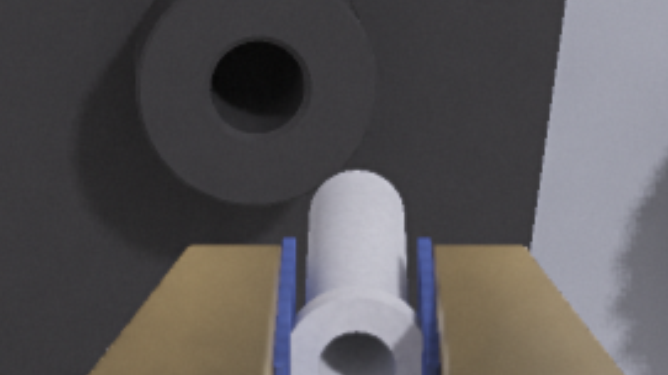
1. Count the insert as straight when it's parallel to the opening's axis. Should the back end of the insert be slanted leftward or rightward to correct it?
It should be slanted rightward.
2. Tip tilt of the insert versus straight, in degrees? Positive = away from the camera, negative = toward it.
-3°
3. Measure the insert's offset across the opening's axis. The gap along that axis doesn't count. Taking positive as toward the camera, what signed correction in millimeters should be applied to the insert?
+5.5 mm
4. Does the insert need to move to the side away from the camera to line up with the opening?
No
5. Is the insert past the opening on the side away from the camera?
Yes
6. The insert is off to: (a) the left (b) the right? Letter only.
b
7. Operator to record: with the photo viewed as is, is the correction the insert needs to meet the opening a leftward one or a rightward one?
Leftward
